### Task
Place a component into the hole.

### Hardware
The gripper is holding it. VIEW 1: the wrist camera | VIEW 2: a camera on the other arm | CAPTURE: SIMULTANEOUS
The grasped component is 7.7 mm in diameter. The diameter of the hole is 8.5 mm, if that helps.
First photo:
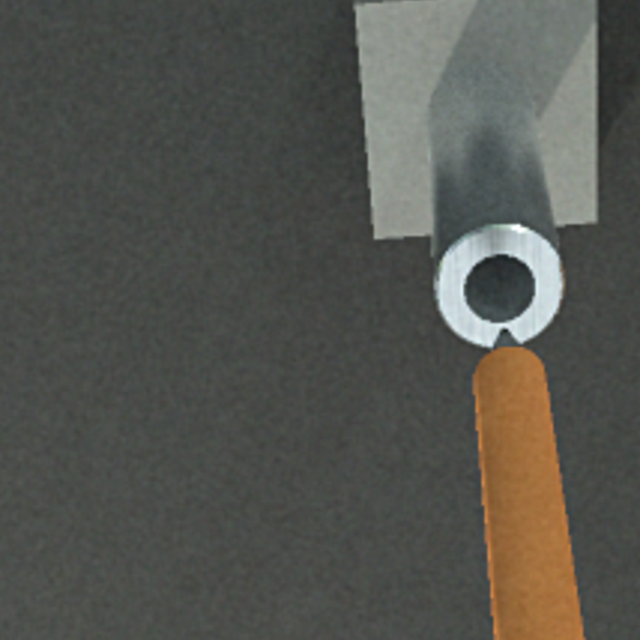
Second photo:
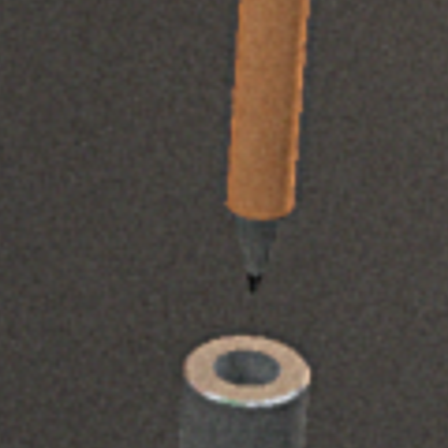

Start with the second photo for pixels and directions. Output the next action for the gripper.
It's lined up and straight, so guide it straight in.
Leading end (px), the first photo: x=504, y=330
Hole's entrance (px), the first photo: x=499, y=289
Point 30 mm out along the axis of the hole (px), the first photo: x=513, y=412
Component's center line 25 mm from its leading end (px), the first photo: x=516, y=439
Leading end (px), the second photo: x=253, y=292
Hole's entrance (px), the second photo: x=247, y=367
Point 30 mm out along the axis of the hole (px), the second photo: x=263, y=144
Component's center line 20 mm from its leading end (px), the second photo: x=264, y=141
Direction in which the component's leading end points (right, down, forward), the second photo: [-0.08, 0.94, 0.34]
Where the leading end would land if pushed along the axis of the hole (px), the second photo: x=247, y=367
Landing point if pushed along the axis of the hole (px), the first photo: x=499, y=290
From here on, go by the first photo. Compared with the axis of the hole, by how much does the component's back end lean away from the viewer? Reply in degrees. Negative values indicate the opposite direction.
0
